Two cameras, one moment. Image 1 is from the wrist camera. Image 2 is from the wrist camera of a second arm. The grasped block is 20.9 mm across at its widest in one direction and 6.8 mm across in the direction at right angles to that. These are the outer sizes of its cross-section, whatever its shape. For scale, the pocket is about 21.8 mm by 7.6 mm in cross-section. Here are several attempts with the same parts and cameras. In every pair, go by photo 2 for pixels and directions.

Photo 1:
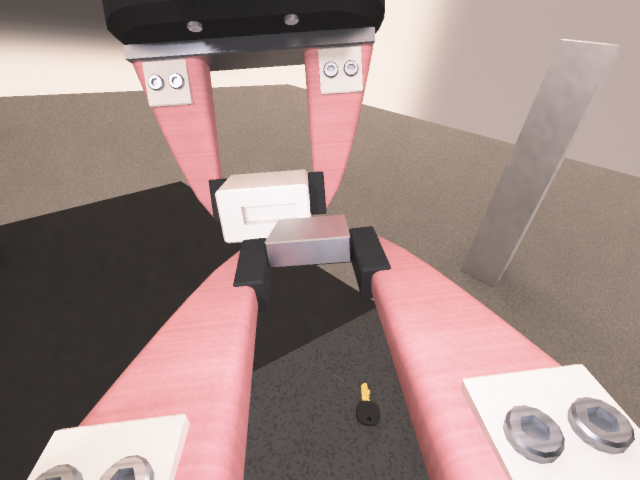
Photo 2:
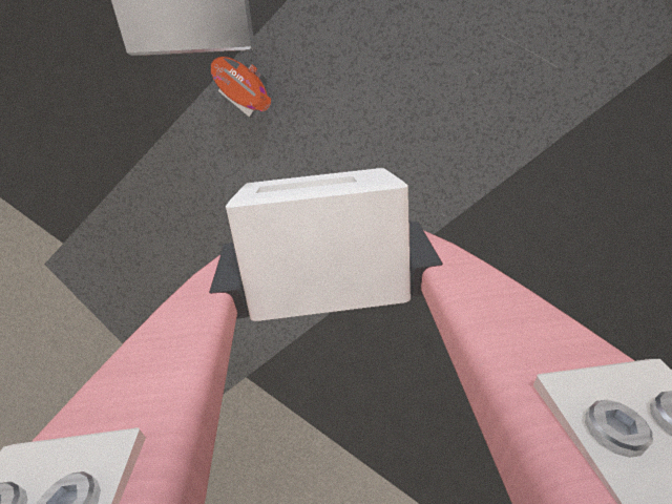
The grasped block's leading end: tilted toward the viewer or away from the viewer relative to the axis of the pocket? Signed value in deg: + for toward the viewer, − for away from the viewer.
-9
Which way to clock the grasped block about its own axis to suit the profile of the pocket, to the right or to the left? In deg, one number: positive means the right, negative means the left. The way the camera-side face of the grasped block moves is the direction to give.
-1
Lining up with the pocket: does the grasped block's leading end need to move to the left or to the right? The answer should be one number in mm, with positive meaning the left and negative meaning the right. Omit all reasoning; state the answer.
-17
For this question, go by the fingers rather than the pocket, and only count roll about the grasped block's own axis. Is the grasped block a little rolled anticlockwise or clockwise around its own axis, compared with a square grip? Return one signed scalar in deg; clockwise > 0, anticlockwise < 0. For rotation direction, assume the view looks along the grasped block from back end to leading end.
1
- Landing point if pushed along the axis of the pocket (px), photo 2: (226, 196)
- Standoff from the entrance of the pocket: 27 mm

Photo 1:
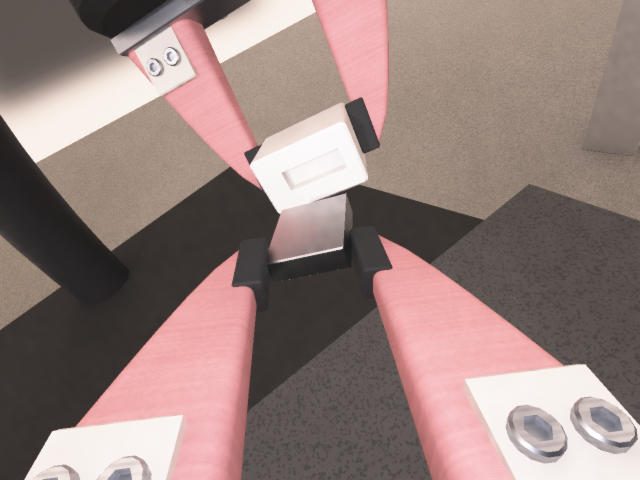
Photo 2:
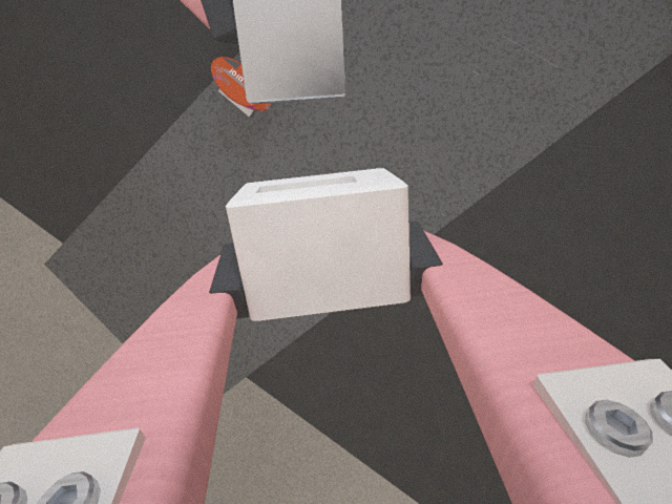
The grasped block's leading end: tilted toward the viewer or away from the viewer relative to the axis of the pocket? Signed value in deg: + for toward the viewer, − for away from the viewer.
1
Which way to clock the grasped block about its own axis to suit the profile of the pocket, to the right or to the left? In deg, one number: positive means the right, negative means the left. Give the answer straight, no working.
6
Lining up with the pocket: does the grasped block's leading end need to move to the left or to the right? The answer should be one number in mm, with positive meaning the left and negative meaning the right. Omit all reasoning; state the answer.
0
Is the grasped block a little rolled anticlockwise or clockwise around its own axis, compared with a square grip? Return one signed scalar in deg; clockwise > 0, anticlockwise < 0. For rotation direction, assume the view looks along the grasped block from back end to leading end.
-15
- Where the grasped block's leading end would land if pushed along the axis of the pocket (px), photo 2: (308, 179)
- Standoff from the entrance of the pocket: 17 mm

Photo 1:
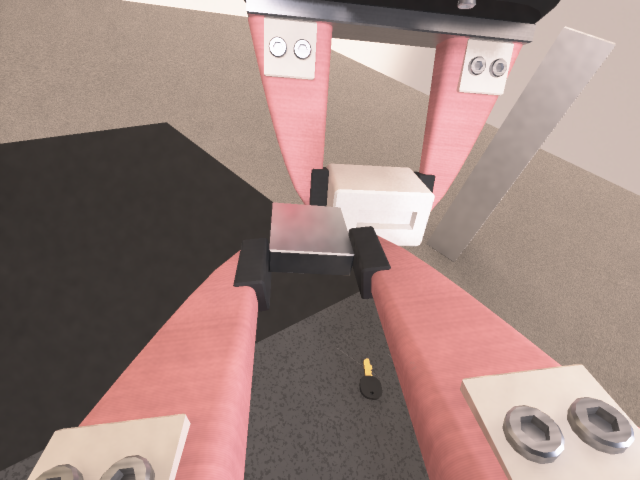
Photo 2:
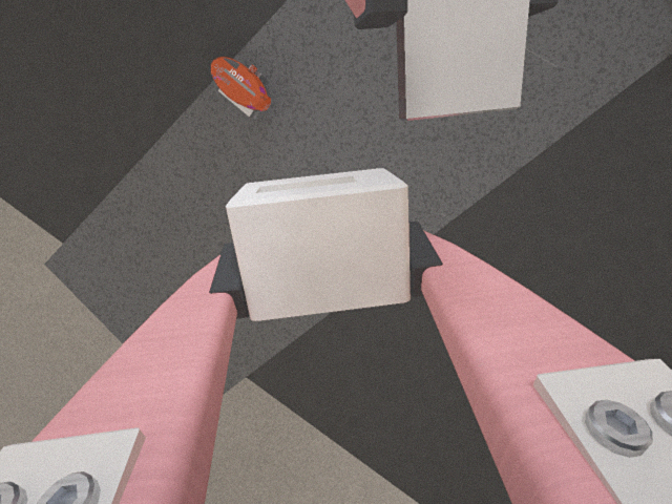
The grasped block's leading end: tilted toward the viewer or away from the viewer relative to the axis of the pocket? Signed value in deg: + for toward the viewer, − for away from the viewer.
0
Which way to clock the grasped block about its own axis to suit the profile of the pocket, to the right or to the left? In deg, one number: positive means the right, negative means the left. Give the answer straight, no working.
2
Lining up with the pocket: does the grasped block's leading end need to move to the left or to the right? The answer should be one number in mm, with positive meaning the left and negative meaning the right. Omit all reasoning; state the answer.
31
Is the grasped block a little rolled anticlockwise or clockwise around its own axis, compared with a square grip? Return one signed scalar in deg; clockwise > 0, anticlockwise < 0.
11
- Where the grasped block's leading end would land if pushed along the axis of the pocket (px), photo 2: (454, 174)
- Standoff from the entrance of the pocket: 11 mm

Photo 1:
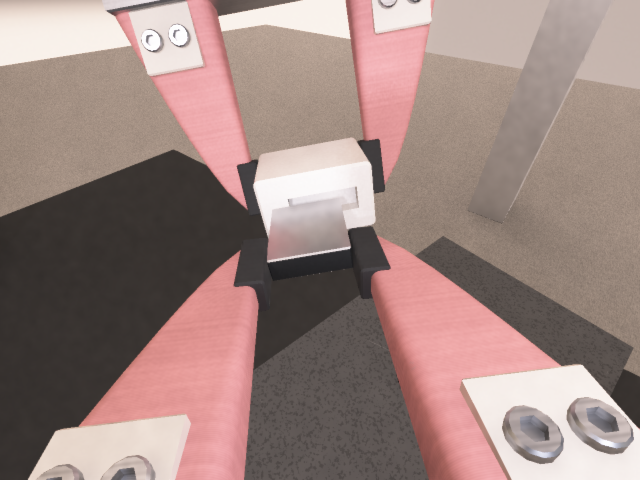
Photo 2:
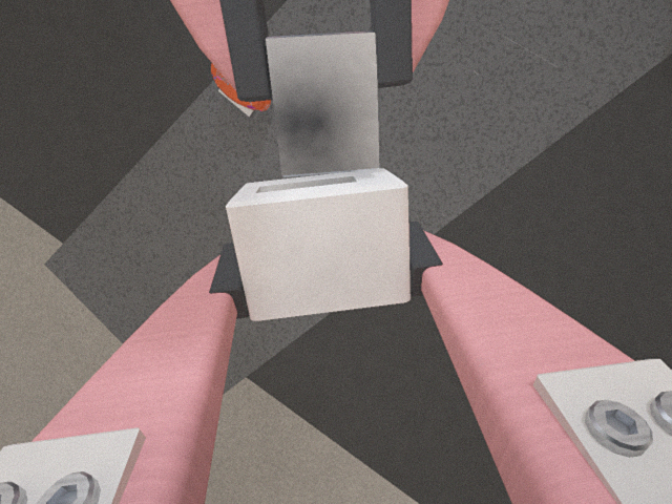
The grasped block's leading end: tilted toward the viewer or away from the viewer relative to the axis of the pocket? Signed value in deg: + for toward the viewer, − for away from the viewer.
2
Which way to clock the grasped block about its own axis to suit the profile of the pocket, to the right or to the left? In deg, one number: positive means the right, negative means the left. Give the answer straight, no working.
-1
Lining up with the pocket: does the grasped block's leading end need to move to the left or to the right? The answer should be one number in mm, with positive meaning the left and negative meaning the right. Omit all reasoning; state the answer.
5
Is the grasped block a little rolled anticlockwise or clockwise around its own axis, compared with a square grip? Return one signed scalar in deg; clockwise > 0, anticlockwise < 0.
-5
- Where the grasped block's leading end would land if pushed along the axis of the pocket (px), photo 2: (331, 180)
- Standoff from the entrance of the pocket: 2 mm
